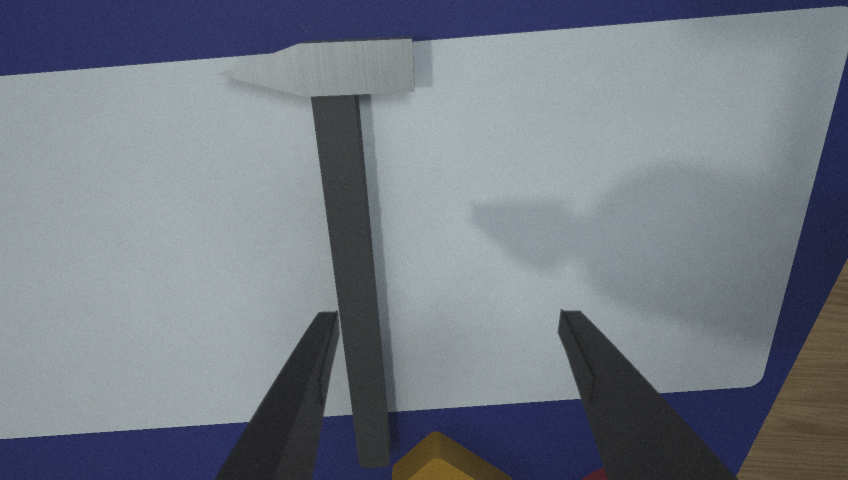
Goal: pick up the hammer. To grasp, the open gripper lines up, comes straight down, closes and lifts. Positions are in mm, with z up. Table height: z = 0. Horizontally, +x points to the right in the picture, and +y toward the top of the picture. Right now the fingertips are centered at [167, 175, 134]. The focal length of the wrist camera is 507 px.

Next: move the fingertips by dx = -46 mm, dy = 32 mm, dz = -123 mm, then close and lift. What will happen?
It's held firmly, and lifts cleanly.

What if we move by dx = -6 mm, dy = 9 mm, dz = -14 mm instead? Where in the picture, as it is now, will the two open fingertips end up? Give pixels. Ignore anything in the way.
[323, 272] and [530, 272]

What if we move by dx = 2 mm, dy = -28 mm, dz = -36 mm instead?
[362, 329] and [533, 328]

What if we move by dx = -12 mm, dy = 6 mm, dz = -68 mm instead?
[331, 218] and [490, 218]

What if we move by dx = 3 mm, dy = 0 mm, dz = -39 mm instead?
[360, 262] and [539, 261]
